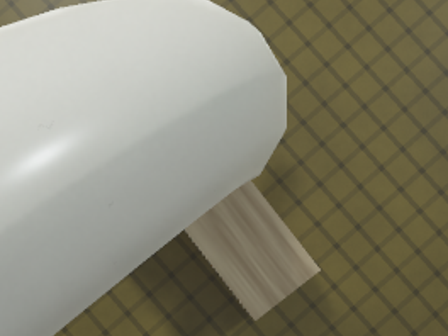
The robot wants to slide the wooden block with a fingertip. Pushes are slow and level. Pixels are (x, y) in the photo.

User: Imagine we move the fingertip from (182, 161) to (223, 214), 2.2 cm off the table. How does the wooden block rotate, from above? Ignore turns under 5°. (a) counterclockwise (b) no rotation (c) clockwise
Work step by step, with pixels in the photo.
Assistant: In the photo, it goes mostly down.
The center of mass is at (247, 247).
The push's line passes through the center of mass.
Pushing down, through the center of mass, slides it with almost no turn.
Answer: b
